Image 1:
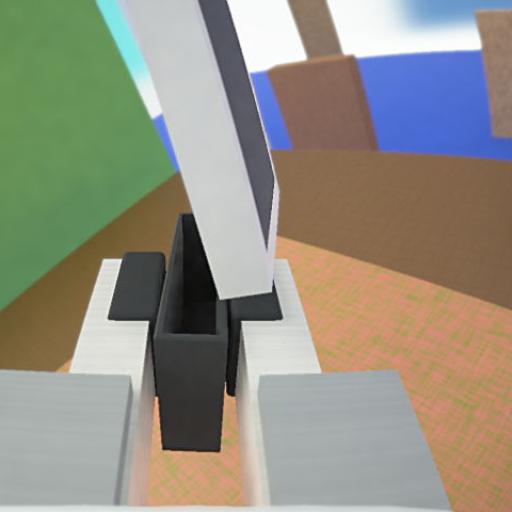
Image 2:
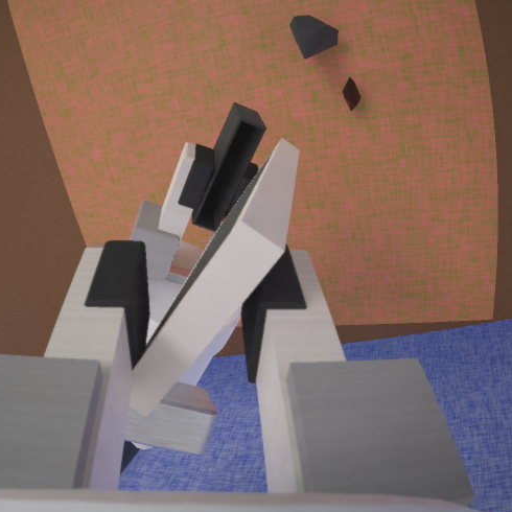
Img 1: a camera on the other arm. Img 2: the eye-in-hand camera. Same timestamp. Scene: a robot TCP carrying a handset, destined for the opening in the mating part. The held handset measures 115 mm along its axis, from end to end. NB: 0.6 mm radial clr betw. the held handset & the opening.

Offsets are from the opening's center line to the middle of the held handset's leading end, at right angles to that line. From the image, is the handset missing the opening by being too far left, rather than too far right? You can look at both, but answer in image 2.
No
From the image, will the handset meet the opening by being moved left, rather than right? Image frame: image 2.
Yes
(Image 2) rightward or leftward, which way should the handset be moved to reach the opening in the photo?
leftward
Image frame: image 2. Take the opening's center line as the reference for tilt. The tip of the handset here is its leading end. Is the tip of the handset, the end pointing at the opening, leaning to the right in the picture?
Yes
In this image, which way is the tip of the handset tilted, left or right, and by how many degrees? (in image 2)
Right, 11 degrees
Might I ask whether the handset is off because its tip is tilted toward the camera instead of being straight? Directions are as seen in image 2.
No
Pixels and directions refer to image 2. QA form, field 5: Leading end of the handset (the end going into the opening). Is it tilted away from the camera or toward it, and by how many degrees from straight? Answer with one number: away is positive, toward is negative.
12°
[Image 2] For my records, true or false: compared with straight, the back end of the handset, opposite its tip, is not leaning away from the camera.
True
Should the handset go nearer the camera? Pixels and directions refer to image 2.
Yes
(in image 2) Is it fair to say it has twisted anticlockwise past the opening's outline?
No
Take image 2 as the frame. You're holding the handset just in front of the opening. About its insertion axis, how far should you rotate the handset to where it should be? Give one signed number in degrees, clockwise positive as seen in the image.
-9°
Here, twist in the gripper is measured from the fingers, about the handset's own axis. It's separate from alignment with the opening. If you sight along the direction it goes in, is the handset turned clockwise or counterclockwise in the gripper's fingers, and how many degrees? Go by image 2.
Clockwise, 31 degrees
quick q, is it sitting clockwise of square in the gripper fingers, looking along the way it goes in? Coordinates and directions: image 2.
yes
